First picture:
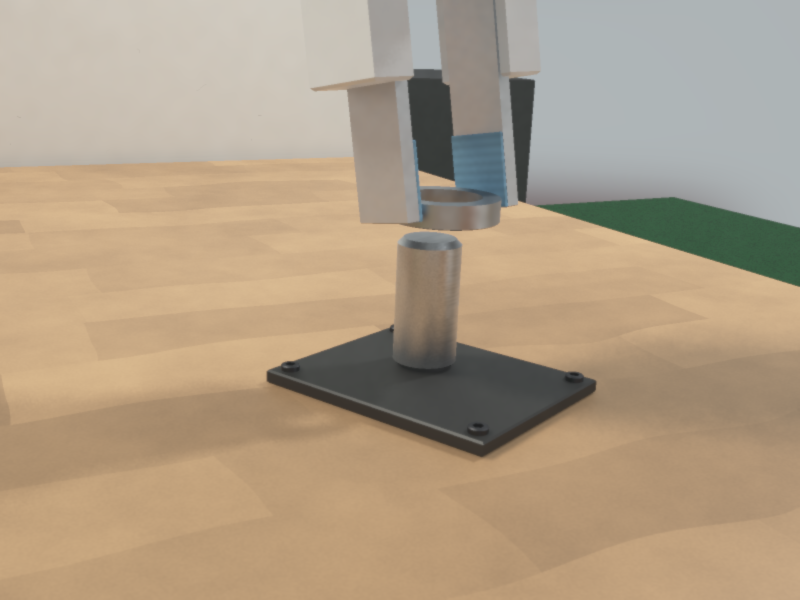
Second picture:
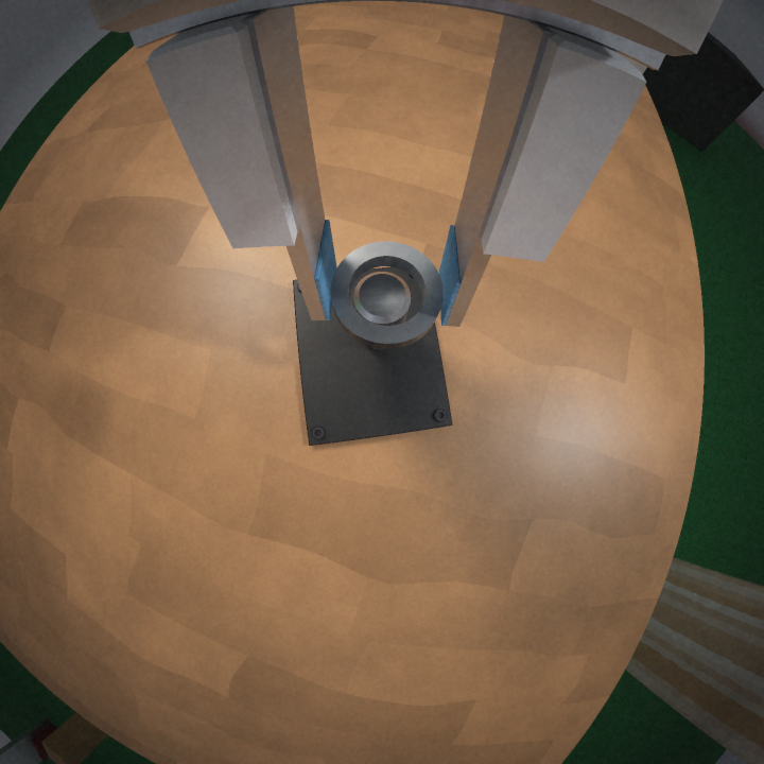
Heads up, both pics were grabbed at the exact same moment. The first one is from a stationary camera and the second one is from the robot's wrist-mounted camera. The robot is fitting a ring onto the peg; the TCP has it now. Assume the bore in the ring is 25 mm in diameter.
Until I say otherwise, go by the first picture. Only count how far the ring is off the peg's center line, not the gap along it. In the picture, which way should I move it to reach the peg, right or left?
left
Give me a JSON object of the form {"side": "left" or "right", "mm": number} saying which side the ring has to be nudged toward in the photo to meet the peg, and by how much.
{"side": "left", "mm": 4}
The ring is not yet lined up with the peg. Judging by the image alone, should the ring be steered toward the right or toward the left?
Toward the left
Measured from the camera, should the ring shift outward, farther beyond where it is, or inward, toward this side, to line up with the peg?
Outward
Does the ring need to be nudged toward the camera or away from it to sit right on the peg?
Away from it
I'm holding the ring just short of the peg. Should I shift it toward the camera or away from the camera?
I should shift it away from the camera.
